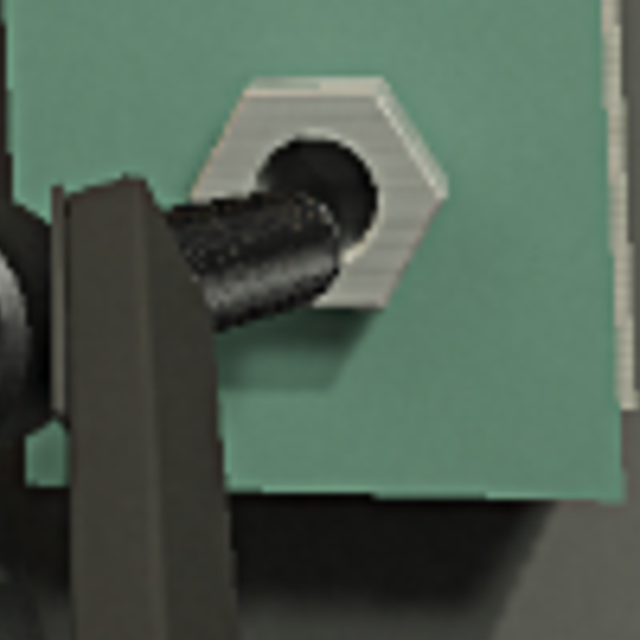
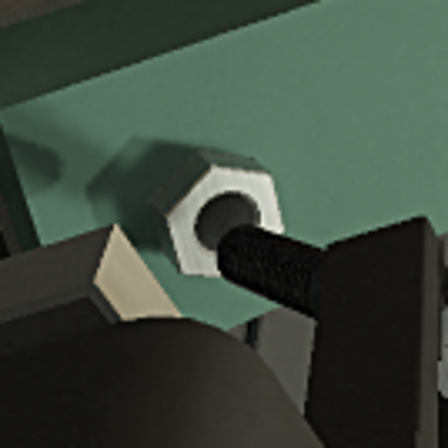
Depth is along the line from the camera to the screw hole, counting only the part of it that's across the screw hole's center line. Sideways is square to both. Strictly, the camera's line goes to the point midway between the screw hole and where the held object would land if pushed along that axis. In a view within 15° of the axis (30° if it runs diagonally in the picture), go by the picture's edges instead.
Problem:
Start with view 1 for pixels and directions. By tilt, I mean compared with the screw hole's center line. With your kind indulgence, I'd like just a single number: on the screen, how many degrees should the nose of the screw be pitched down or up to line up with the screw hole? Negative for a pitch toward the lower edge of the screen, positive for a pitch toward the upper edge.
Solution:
+5°
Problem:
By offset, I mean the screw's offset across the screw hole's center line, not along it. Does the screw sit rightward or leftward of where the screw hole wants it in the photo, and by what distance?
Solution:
Leftward, 0.9 mm
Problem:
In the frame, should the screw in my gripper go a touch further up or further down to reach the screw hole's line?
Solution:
up
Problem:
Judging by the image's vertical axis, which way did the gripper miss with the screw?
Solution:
Down
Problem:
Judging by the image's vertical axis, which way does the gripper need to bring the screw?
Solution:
Up
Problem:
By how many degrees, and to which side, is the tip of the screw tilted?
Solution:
14° to the right
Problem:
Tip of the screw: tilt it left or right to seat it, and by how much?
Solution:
Left by 14°
